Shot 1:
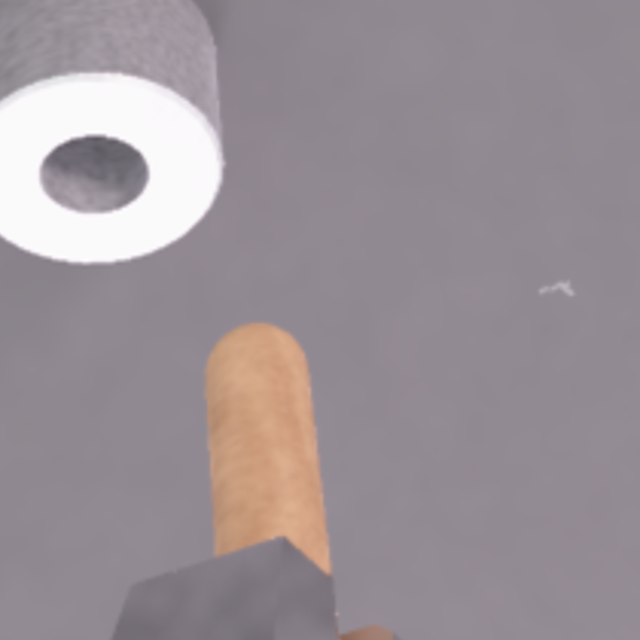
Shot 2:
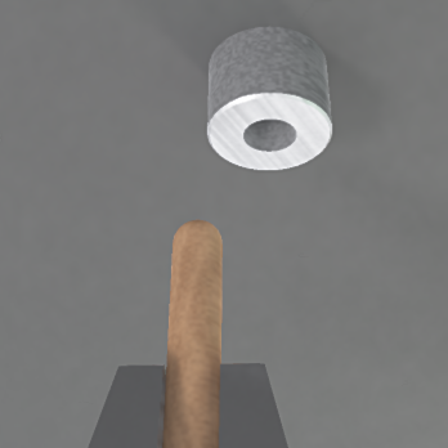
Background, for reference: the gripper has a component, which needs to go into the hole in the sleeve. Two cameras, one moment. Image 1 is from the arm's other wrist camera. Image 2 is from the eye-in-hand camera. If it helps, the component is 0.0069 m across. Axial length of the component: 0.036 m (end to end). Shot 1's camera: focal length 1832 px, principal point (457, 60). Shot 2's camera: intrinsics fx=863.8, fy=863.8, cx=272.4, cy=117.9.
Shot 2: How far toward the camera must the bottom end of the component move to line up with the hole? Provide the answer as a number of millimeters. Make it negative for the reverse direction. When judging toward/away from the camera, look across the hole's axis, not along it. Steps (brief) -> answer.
Shot 2: leading end at (198, 223), hole at (270, 135)
Shot 1: leading end at (253, 337), hole at (94, 175)
Let g be the gap along the axis, d the offset away from shot 2's camera, and s the offset to the right in shot 2
s ≈ -10.3 mm
In shot 2 it looks 12.1 mm out along the axis: 0.79 g + 0.61 d + 0.03 s = 12.1
In shot 1 it looks 11.2 mm out along the axis: 0.68 g - 0.42 d - 0.6 s = 11.2
Solving: g = 11.1 mm, d = 6.0 mm
So: 6.0

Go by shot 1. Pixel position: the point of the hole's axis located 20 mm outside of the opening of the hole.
(94, 394)

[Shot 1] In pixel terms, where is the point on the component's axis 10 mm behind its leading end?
(263, 453)

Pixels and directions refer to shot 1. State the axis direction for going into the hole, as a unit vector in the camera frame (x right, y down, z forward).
[-0.15, -0.64, 0.76]

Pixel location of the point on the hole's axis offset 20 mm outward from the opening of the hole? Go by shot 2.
(273, 257)

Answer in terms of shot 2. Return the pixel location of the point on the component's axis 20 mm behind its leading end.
(194, 358)

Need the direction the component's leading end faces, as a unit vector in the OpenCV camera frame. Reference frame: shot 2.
[-0.03, -0.78, 0.62]

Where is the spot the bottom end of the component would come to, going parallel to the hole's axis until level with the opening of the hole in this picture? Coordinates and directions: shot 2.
(200, 159)

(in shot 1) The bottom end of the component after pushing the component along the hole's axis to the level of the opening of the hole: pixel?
(243, 223)

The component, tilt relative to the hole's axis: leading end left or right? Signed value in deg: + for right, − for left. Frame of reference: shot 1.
0
